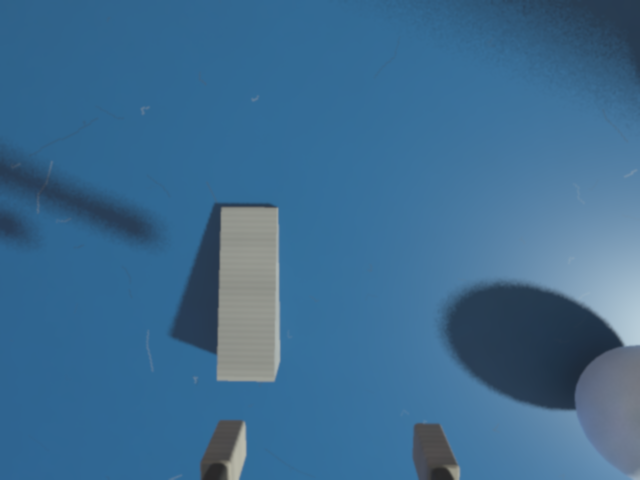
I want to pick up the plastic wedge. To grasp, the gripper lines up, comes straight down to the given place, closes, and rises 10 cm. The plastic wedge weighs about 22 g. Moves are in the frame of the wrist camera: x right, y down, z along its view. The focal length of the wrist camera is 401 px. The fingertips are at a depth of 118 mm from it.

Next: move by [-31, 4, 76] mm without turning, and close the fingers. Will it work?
Yes

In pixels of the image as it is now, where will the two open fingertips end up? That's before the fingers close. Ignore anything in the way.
[210, 368] and [311, 369]

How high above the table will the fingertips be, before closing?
8 mm
